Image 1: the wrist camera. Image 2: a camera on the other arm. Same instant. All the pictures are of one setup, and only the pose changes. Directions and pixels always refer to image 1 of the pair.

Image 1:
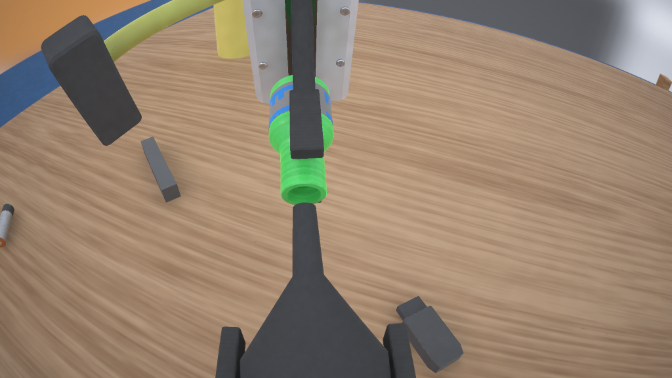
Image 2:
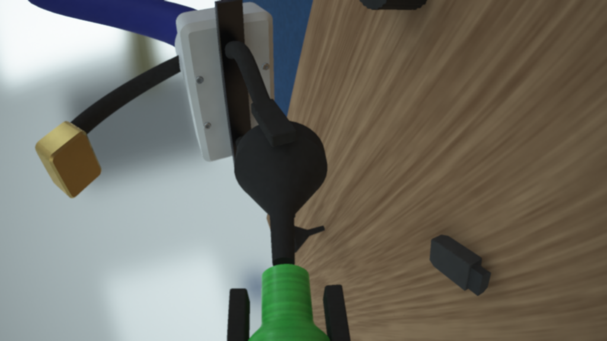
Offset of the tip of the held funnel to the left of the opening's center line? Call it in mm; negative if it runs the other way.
0
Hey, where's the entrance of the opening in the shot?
x=304, y=195
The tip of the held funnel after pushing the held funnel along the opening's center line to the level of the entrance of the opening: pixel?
x=303, y=194
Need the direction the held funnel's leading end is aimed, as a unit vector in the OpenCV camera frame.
[-0.09, -0.86, 0.50]

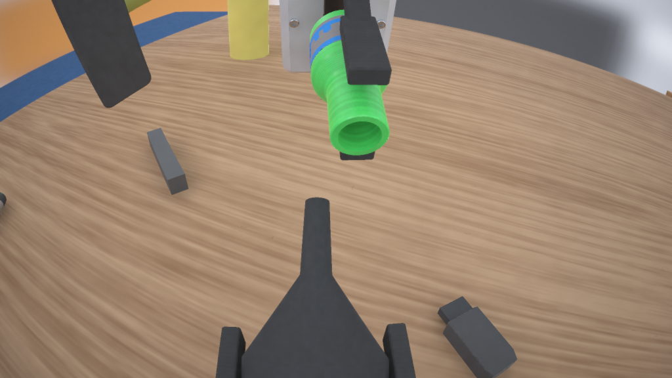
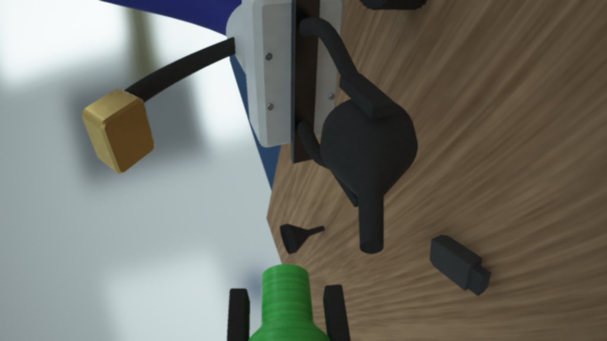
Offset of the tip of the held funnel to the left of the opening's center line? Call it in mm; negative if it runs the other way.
14
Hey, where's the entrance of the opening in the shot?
x=360, y=137
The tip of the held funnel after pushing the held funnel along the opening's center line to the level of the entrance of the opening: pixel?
x=317, y=196
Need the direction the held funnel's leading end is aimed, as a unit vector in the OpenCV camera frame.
[0.00, -0.92, 0.39]

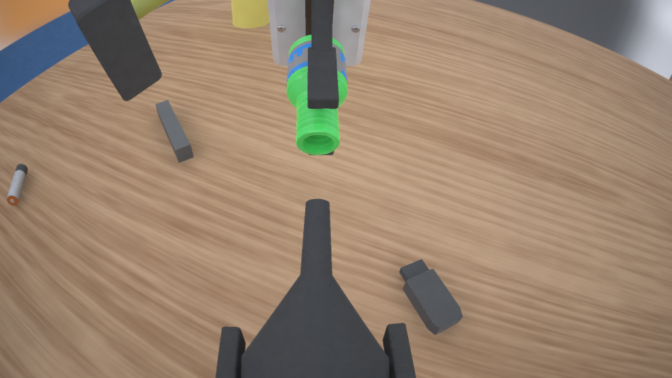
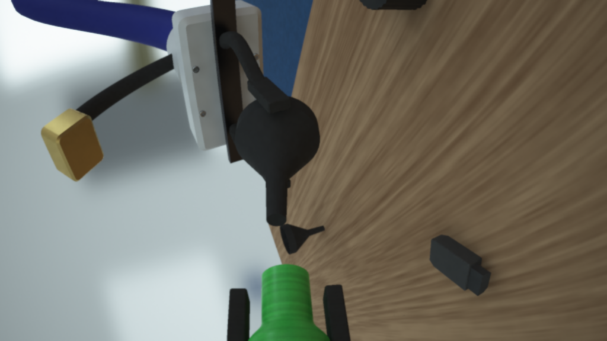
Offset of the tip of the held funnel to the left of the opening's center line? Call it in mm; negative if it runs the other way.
1
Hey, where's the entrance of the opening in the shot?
x=317, y=144
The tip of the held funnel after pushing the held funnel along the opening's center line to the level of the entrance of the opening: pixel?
x=316, y=140
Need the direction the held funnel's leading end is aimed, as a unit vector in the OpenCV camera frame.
[0.00, -0.90, 0.43]

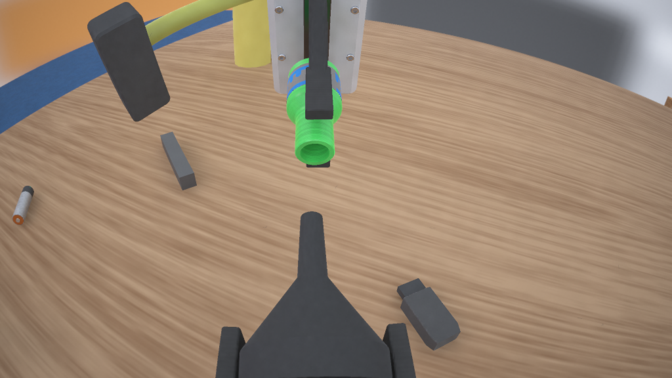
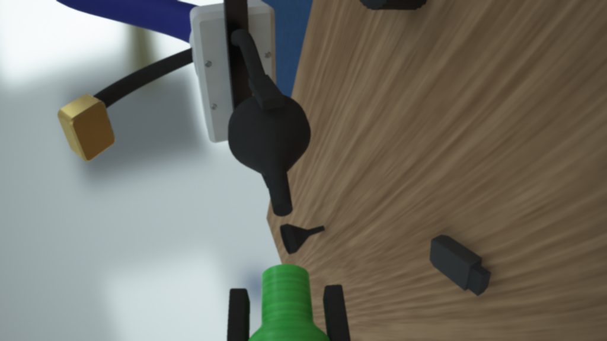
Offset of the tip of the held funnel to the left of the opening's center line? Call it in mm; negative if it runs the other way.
2
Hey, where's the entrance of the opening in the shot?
x=314, y=153
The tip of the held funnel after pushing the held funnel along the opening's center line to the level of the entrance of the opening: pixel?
x=310, y=153
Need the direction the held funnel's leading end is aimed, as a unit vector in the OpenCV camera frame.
[-0.05, -0.76, 0.64]

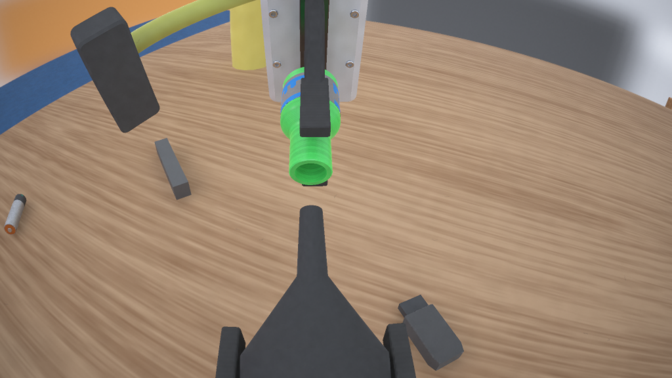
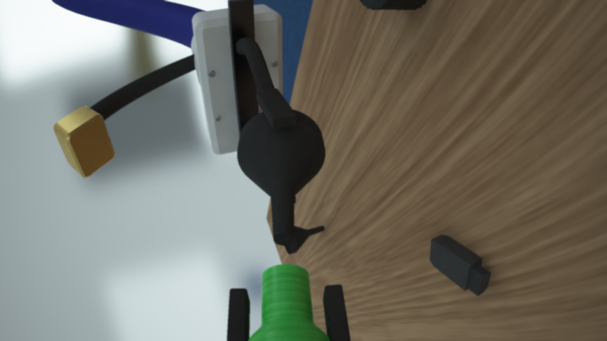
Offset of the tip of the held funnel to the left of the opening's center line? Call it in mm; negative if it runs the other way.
0
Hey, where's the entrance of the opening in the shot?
x=310, y=173
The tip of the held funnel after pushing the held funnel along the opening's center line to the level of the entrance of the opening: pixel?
x=310, y=173
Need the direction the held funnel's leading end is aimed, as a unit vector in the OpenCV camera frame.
[-0.05, -0.83, 0.55]

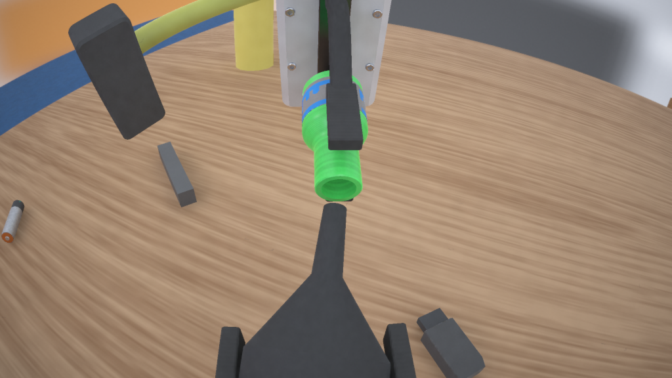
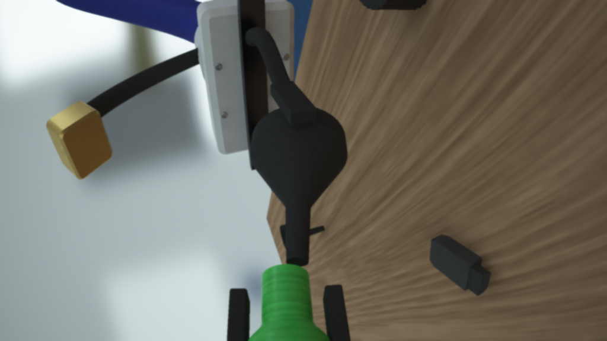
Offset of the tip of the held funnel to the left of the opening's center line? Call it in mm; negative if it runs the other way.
2
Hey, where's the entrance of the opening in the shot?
x=338, y=189
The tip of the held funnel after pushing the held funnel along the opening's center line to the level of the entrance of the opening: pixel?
x=334, y=196
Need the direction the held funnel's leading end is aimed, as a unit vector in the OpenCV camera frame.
[0.11, -0.86, 0.50]
